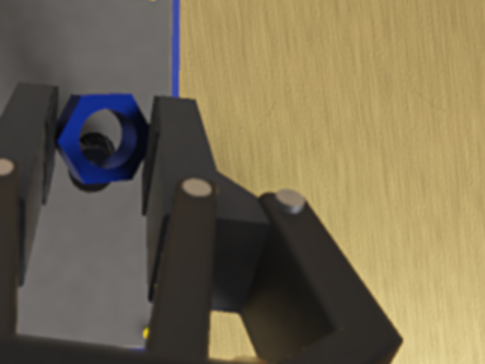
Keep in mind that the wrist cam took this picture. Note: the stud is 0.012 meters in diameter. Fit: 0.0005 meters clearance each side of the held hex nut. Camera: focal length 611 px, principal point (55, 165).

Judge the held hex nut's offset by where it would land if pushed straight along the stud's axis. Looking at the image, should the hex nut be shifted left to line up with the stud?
Yes
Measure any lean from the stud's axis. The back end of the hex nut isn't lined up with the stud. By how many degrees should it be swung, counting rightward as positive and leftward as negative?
-17.3°
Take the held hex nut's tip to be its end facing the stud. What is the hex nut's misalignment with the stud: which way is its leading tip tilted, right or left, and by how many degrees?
Left, 17.3 degrees
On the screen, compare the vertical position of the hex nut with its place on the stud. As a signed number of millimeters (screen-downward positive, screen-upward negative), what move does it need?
+9 mm
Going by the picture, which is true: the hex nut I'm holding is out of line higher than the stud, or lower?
higher
